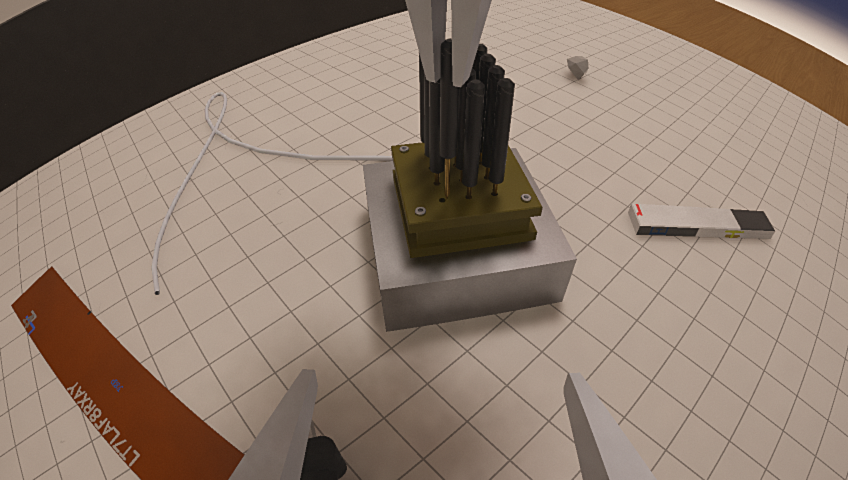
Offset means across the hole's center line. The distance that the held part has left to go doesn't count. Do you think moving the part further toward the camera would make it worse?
Yes

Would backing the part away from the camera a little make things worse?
No

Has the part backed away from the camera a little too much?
No

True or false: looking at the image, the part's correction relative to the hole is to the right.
False

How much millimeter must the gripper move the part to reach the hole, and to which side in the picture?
2 mm to the left
